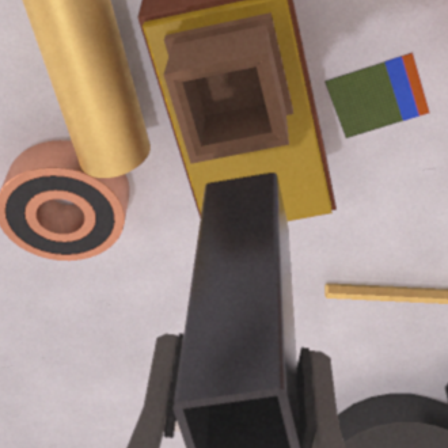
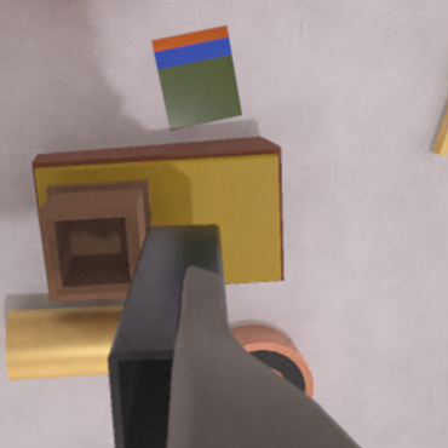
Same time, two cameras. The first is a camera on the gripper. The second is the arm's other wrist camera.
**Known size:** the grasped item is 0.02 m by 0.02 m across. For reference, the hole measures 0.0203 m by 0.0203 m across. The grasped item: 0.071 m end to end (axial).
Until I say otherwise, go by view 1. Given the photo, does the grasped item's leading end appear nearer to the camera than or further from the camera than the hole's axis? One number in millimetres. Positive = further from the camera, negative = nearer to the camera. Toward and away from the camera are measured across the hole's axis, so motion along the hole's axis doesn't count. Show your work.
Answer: View 1: tip at (247, 208), hole at (227, 110)
View 2: tip at (184, 259), hole at (92, 254)
Let g be the gap along the axis, d the offset away from view 1's camera, and s the offset to the right in view 1
s ≈ 6.3 mm
In view 1 it looks 26.3 mm out along the axis: 0.46 g + 0.89 d - 0.03 s = 26.3
In view 2 it looks 23.6 mm across the axis (right is positive): 0.97 d - 0.24 s = 23.6
Solving: g = 7.5 mm, d = 25.9 mm
Answer: 25.9
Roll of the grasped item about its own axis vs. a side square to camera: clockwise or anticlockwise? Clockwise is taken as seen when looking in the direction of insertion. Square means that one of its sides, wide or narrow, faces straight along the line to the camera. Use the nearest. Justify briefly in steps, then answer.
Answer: Across its tip, its midline runs from (211, 214) to (283, 202)
Square to the camera, that would run from (210, 207) to (283, 209)
So it's rolled about 13° anticlockwise
Answer: anticlockwise
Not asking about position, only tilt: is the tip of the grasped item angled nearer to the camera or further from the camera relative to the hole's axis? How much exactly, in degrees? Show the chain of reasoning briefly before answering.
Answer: Tip at (247, 208)
50 mm back along its center line: (242, 347)
If it were straight, that would be at (245, 352)
The difference has a component of 4.6 px nearer to the camera
At about 3.64 px/mm, that's 4.6 / 3.64 = 1.3 mm
Its rear end leans asin(1.3 / 50) = 1° that way, so its tip points further from the camera
Answer: 1 degree further
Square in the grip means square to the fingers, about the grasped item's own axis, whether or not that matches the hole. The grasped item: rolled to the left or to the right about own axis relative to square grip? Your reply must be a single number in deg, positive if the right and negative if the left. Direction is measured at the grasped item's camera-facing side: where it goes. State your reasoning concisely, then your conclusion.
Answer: Across its tip, its midline runs from (211, 214) to (283, 202)
Square in the fingers, that would run from (211, 203) to (283, 212)
So it's rolled about 19° to the left
Answer: -19
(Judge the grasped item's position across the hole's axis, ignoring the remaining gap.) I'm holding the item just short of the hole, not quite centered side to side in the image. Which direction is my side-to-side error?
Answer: Rightward.
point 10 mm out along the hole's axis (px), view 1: (226, 128)
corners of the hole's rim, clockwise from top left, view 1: (181, 84), (256, 69), (272, 135), (200, 149)
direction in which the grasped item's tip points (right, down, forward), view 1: [0.01, -0.38, 0.93]
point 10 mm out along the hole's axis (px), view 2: (86, 266)
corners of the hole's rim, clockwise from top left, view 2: (52, 222), (124, 218), (130, 285), (61, 289)
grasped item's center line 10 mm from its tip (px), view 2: (183, 272)
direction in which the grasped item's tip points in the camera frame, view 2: [0.00, -0.28, 0.96]
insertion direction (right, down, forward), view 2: [-0.03, -0.27, 0.96]
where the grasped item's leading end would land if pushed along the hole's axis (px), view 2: (184, 250)
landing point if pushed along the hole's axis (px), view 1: (247, 192)
